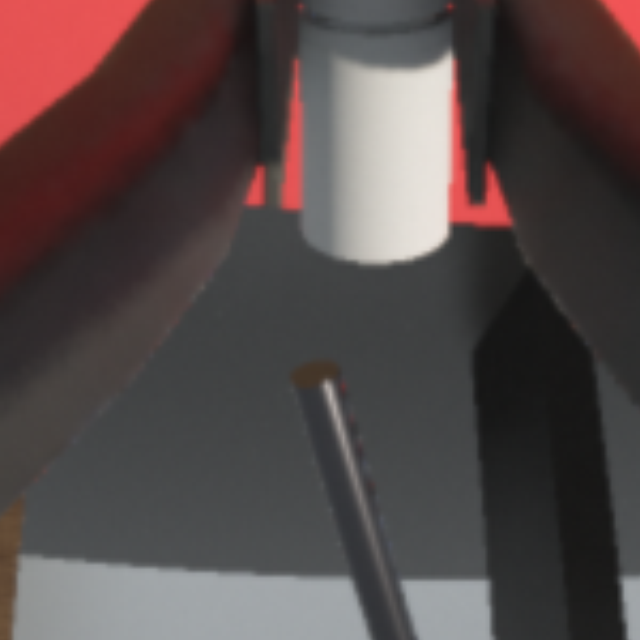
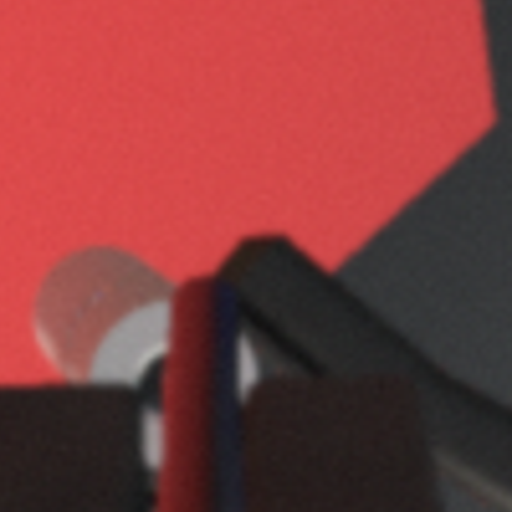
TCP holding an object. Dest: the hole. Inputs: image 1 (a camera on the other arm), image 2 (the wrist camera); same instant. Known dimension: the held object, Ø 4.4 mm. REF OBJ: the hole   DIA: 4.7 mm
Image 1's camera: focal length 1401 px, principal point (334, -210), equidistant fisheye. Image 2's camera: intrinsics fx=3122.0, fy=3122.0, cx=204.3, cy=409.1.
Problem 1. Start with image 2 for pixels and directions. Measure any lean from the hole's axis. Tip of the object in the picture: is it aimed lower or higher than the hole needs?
higher
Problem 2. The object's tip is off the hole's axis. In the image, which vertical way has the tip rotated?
Up
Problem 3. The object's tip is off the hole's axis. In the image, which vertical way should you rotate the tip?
Down
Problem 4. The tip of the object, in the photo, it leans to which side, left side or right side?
right
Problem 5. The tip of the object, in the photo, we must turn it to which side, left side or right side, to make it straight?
left
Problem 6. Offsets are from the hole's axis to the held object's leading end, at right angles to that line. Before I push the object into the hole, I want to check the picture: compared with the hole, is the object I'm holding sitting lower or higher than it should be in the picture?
higher
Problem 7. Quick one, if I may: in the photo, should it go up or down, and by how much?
Down, 7 mm
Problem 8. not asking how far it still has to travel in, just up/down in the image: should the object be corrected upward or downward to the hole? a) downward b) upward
a
